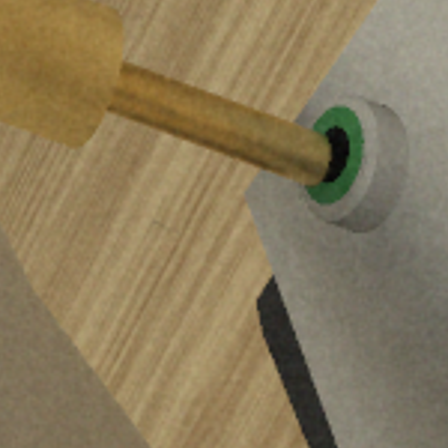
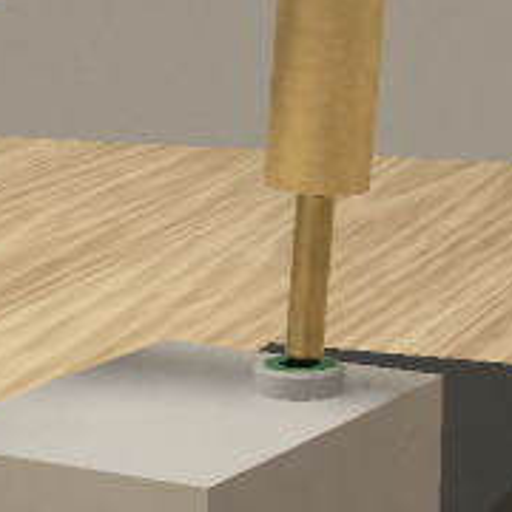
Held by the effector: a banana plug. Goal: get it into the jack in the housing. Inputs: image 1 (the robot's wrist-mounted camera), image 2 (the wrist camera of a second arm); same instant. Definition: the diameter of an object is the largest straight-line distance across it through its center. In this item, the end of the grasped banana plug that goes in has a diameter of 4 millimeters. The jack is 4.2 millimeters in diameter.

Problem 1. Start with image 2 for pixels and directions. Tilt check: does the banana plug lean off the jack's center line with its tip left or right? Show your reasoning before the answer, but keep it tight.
Tip at [303, 359]
30 mm back along its center line: [325, 67]
If it were straight, that would be at [305, 67]
The difference has a component of 20.3 px right
At about 10.05 px/mm, that's 20.3 / 10.05 = 2.0 mm
Its back end leans asin(2.0 / 30) = 4° that way, so its tip points left
Answer: Left
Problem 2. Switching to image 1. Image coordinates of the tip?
[323, 162]
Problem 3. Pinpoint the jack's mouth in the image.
[332, 154]
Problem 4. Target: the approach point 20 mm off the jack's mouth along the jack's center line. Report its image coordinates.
[81, 59]
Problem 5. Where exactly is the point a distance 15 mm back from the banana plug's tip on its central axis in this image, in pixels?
[130, 91]
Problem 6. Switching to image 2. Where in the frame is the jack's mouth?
[299, 363]
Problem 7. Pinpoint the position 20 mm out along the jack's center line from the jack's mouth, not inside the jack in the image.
[300, 171]
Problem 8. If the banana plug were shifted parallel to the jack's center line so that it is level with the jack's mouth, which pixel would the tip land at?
[303, 361]
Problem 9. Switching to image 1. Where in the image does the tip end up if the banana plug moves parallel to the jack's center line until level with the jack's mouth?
[326, 164]
